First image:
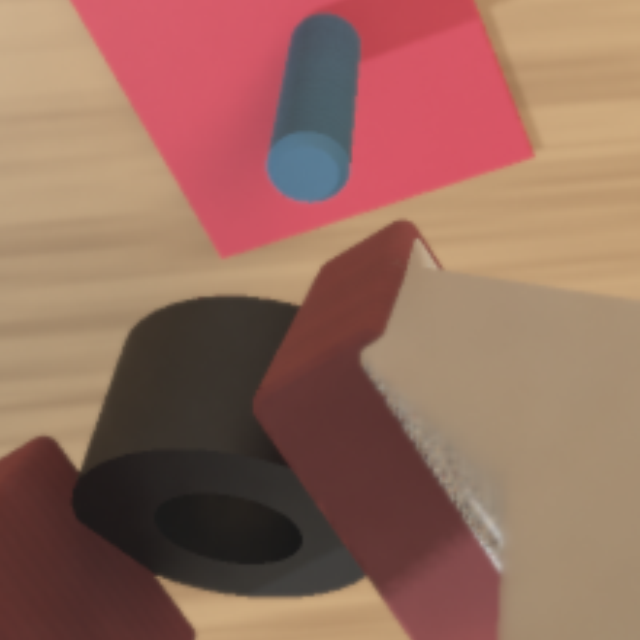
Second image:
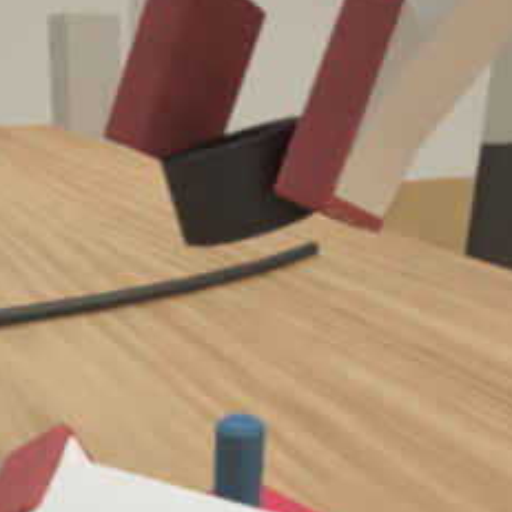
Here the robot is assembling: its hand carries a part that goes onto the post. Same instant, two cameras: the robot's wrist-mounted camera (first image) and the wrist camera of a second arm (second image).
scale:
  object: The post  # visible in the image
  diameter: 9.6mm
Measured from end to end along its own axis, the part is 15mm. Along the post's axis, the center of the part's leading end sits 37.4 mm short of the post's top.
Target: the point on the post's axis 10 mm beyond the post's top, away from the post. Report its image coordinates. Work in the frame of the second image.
(242, 371)
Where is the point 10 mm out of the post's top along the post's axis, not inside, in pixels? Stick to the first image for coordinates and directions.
(301, 222)
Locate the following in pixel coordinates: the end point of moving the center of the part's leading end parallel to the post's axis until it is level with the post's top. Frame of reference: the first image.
(299, 163)
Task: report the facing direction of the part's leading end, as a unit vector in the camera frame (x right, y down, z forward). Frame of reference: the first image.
[0.08, -0.75, 0.66]
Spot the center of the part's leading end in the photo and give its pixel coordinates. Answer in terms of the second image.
(254, 222)
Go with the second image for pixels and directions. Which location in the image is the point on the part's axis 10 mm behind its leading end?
(239, 166)
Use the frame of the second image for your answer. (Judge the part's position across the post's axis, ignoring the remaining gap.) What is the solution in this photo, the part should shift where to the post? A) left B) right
A
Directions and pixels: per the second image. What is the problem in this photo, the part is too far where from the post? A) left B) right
B
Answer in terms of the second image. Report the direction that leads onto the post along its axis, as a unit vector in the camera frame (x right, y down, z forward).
[-0.01, 0.92, 0.39]
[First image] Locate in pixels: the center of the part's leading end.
(266, 380)
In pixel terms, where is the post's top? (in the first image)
(307, 173)
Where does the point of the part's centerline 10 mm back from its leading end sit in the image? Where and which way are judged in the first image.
(241, 479)
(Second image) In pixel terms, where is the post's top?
(240, 420)
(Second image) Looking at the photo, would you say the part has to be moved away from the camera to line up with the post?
No
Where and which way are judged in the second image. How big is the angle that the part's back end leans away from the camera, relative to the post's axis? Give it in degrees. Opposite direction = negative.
0
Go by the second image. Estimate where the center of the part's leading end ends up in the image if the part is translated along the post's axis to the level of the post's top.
(245, 418)
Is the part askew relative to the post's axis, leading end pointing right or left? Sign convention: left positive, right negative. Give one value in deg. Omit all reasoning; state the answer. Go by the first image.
-5
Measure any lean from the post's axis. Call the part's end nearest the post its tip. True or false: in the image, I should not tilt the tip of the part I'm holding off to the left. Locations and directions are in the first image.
False
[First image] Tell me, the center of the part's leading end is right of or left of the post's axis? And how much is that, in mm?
Left, 1.1 mm
